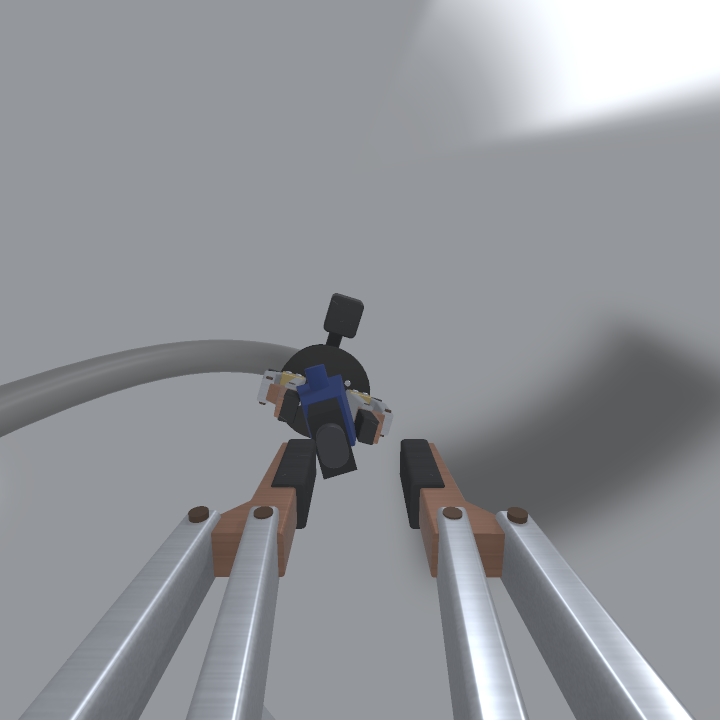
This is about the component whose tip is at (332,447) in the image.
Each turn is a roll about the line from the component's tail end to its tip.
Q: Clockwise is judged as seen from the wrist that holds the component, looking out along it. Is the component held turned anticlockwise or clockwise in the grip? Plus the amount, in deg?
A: 31 degrees clockwise
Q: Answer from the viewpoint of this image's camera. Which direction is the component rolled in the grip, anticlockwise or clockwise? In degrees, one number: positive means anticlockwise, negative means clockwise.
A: 31
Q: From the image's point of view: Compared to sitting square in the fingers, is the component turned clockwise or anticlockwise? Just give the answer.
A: Anticlockwise
